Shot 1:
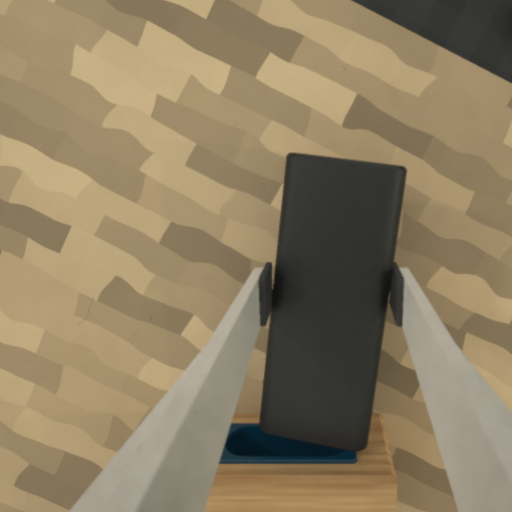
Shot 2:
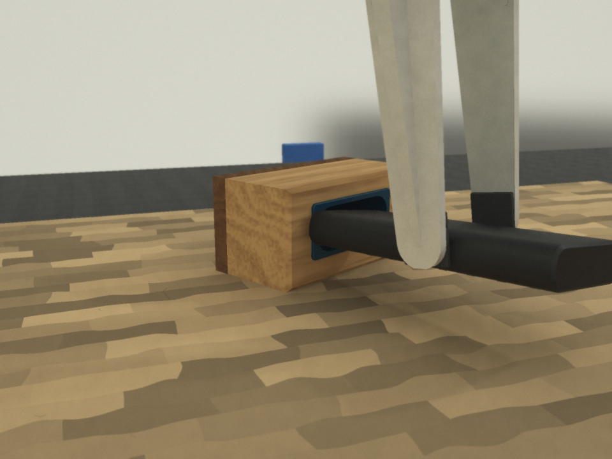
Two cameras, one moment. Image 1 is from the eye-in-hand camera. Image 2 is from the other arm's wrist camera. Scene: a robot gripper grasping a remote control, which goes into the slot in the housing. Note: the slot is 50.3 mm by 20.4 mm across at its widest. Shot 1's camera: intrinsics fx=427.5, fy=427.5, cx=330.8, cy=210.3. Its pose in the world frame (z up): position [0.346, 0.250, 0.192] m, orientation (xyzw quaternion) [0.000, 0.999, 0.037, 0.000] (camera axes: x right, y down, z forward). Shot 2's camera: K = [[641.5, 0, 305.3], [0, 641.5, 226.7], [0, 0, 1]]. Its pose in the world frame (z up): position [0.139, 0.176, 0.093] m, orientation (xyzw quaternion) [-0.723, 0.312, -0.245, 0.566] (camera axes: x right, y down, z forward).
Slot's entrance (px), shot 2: (354, 222)
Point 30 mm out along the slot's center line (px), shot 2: (408, 233)
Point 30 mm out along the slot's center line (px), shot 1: (287, 369)
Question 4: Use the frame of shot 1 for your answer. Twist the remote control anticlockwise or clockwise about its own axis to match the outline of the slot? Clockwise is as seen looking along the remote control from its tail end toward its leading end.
Anticlockwise
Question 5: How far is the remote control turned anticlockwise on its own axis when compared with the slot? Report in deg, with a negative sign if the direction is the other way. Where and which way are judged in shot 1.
-8
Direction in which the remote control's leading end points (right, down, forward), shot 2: [-0.64, -0.11, 0.76]
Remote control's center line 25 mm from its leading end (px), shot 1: (320, 376)
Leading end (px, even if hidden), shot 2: (345, 226)
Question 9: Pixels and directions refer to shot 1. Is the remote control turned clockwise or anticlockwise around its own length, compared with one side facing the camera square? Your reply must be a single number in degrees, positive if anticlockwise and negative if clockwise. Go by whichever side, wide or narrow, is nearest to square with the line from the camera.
-6
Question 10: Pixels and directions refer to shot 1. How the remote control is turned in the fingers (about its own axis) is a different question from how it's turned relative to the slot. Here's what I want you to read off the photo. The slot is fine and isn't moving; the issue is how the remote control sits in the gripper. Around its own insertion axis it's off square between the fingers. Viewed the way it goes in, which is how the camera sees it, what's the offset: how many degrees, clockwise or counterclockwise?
8 degrees clockwise
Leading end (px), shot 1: (313, 432)
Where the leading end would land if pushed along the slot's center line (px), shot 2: (339, 225)
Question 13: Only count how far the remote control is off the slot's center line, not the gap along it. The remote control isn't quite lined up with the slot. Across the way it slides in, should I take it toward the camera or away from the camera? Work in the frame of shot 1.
away
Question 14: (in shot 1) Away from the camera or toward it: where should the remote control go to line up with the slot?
Away from it
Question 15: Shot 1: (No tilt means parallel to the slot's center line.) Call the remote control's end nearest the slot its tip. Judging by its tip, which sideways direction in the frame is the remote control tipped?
Left
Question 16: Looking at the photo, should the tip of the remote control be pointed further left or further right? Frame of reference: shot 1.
It should be pointed further right.
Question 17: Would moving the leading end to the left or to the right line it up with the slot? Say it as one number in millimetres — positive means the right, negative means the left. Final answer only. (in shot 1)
-10.2
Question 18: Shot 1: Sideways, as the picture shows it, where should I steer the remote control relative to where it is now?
Further left
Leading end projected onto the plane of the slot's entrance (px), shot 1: (313, 440)
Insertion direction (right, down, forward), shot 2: [-0.73, -0.17, 0.67]
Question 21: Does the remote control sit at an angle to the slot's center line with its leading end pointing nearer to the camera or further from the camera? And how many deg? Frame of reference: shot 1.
5 deg further
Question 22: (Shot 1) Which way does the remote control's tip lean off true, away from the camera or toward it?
Away
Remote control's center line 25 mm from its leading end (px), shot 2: (387, 233)
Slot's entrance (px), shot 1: (288, 440)
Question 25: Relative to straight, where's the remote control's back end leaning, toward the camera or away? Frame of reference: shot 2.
It's leaning toward the camera.
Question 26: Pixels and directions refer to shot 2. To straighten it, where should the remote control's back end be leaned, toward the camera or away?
It should be leaned away from the camera.
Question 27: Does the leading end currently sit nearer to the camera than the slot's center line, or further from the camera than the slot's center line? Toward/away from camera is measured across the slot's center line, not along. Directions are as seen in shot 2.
Nearer
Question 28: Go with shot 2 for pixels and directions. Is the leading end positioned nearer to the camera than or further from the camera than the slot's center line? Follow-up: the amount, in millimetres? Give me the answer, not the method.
10.0 mm nearer
